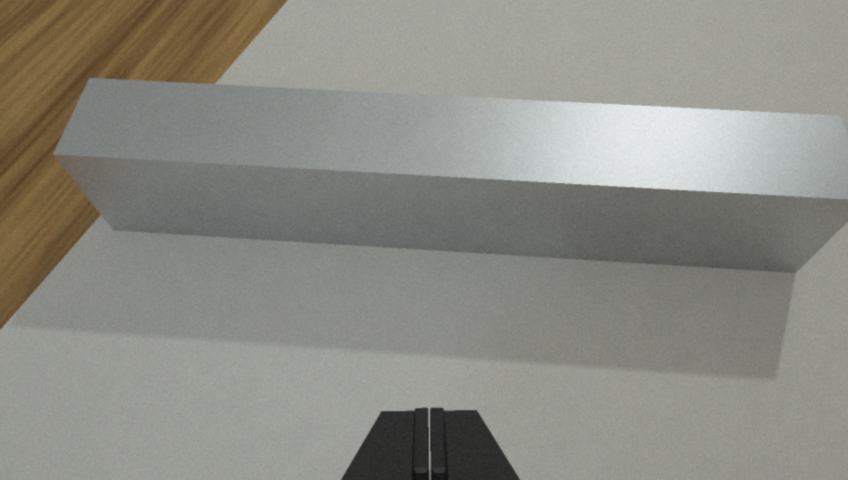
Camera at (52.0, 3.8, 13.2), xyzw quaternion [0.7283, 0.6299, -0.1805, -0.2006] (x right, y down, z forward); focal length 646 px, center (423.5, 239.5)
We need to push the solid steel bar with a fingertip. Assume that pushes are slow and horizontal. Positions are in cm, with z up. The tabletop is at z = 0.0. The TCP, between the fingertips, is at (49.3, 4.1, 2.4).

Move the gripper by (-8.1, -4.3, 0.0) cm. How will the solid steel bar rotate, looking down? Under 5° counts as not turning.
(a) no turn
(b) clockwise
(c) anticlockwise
b

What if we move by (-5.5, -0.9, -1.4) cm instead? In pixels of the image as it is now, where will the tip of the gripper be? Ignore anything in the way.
(353, 220)

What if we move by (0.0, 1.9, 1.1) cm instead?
(550, 409)

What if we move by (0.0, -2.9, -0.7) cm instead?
(263, 479)

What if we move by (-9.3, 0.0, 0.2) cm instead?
(372, 46)

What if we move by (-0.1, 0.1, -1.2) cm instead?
(431, 455)
